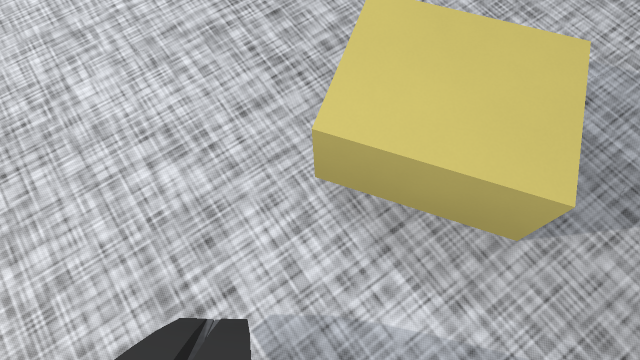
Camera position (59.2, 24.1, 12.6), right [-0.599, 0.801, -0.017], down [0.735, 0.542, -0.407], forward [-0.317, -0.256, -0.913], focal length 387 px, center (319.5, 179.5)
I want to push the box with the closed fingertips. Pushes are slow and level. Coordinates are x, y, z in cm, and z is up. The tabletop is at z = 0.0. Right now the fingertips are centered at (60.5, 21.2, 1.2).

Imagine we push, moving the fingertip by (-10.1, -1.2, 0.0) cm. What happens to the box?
It slides, and turns clockwise by about 40° (seen from above).

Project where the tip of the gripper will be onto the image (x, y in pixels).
(379, 68)

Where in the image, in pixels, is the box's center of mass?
(442, 114)

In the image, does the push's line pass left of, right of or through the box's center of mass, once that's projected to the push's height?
Left of it
